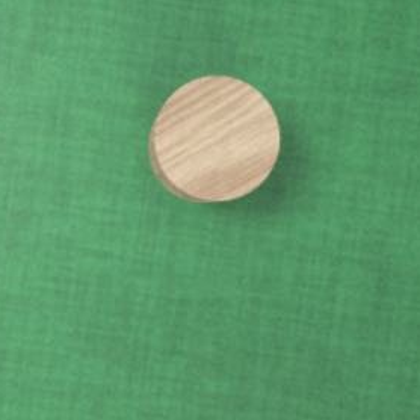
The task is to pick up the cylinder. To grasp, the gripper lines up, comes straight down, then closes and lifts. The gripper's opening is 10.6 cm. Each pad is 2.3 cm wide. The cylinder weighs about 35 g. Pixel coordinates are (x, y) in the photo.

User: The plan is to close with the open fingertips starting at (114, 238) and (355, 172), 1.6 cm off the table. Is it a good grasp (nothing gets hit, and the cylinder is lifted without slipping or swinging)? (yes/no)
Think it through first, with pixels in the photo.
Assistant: Way in: clear.
The fingers overlap it by 1.3 cm from their tips.
They only catch its edge, so the first finger pushes it aside.
Answer: no
